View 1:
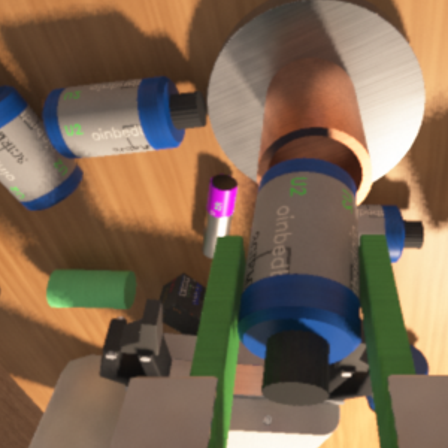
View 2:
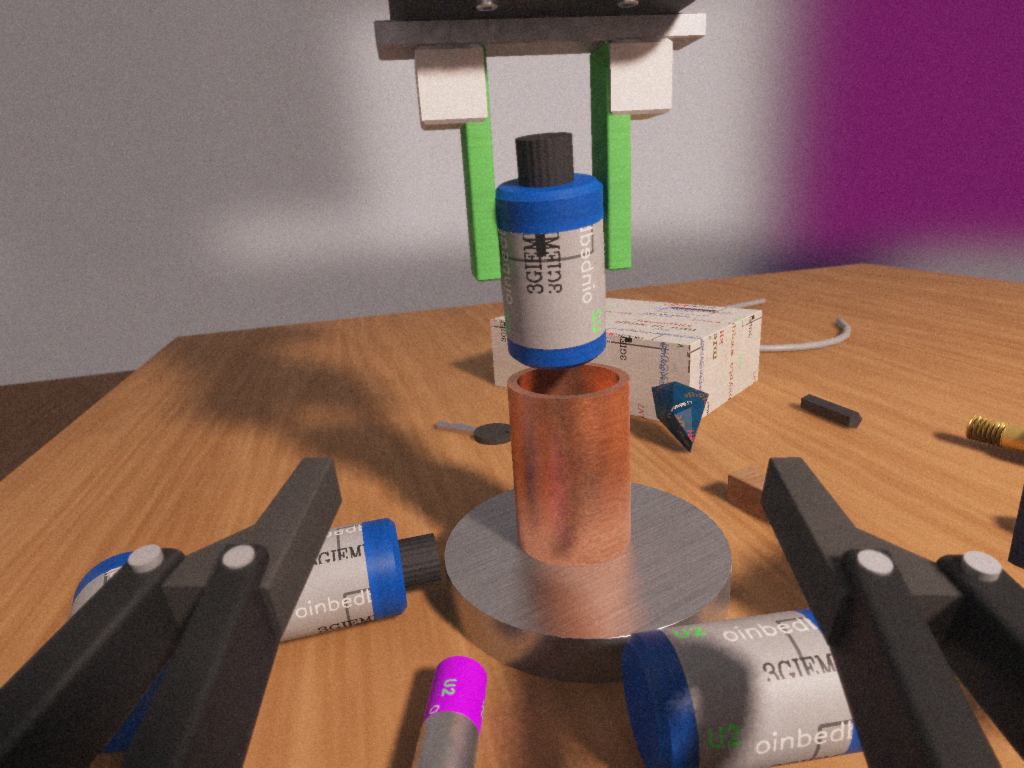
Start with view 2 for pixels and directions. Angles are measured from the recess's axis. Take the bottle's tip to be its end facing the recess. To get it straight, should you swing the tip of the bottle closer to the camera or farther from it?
closer
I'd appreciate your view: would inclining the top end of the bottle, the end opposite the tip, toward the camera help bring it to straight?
No
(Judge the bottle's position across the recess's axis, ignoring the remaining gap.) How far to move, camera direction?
1 mm toward the camera.
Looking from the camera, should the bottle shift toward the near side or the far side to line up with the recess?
Near side
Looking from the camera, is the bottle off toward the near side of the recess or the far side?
Far side
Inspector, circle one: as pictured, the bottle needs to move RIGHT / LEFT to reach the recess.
Right
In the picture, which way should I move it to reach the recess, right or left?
right
